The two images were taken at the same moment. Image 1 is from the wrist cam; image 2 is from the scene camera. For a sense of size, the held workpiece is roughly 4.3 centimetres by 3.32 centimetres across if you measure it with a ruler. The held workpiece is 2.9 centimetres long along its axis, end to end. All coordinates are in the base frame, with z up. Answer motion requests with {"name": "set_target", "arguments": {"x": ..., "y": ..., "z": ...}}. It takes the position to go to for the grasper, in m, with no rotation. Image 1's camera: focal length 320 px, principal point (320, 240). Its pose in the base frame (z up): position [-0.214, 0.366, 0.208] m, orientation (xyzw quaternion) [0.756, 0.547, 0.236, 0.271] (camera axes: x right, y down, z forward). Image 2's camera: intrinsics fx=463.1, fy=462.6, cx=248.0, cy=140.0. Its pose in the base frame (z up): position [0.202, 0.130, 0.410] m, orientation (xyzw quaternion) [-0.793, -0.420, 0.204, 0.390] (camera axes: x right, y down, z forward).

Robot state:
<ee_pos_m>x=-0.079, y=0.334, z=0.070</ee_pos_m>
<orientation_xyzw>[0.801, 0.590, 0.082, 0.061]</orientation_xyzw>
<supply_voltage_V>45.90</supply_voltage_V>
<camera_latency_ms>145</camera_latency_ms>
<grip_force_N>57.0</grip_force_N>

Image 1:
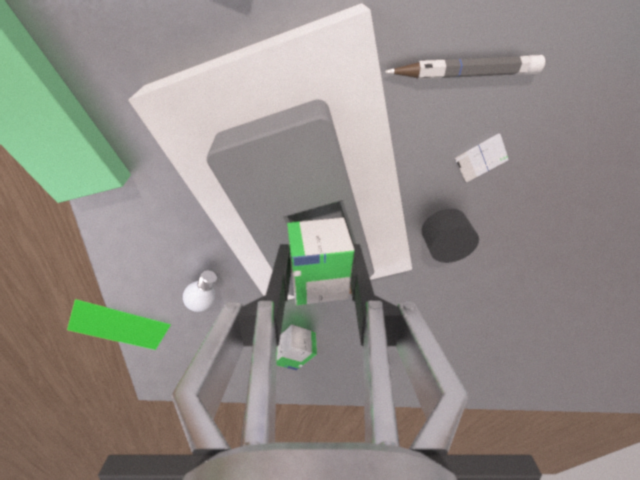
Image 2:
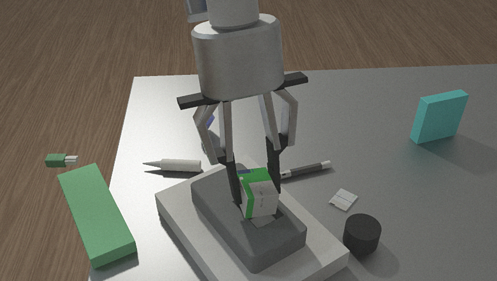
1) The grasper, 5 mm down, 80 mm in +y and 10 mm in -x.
{"name": "set_target", "arguments": {"x": -0.089, "y": 0.414, "z": 0.065}}
